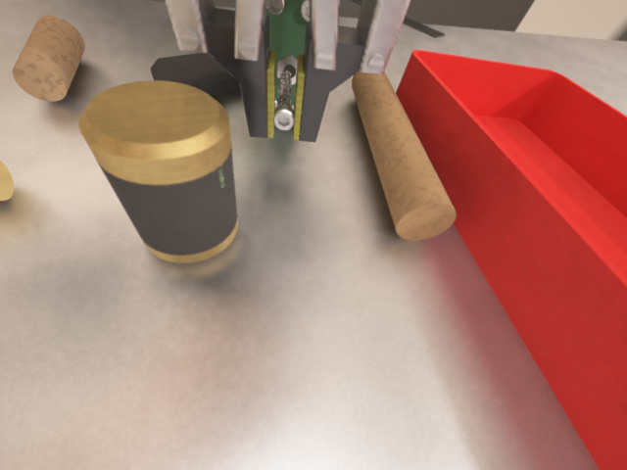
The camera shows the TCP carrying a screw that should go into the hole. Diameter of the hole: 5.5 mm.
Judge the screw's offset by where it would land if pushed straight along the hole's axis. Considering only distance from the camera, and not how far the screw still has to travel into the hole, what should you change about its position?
Move it closer to the camera
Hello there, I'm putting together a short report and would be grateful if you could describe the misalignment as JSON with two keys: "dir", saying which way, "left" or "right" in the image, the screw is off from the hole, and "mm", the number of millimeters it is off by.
{"dir": "left", "mm": 1}
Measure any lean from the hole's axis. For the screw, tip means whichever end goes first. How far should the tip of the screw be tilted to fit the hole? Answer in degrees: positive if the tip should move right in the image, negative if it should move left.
+5°
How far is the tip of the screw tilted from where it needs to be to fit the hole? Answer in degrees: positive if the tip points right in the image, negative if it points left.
-5°
